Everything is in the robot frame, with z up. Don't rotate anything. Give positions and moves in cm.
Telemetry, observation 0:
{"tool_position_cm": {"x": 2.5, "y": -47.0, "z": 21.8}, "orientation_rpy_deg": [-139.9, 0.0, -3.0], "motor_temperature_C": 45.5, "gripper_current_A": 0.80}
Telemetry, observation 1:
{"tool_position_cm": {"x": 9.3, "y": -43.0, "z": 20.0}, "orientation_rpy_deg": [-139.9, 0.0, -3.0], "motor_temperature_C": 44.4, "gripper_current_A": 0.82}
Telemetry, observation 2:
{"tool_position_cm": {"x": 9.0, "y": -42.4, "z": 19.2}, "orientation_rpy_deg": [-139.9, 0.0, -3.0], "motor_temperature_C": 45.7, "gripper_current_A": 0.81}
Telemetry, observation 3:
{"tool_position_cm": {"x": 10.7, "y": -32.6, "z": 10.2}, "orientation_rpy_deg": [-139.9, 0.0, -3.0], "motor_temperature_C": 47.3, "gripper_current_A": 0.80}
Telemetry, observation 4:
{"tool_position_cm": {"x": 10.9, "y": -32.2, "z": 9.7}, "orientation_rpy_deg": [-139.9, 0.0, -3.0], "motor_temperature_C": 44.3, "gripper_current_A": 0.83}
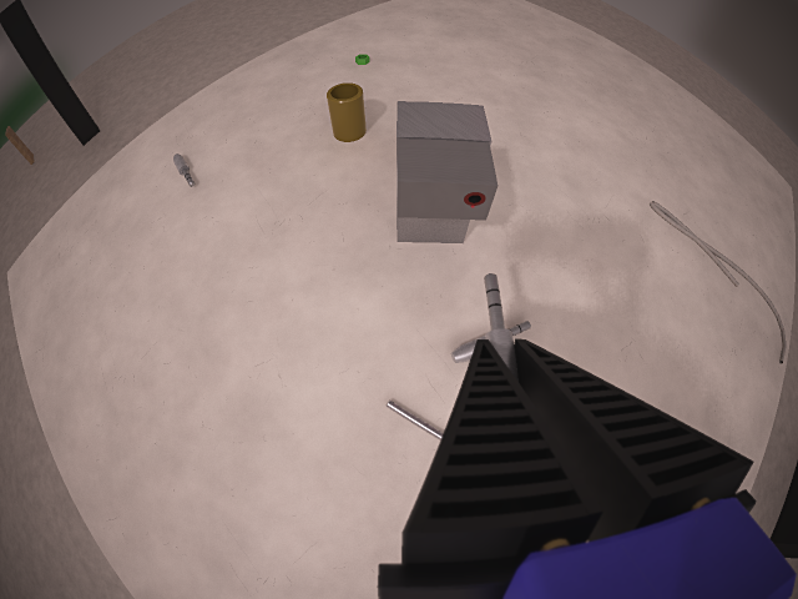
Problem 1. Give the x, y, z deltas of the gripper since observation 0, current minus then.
{"x": 8.4, "y": 14.8, "z": -12.1}
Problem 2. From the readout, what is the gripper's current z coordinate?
9.7 cm
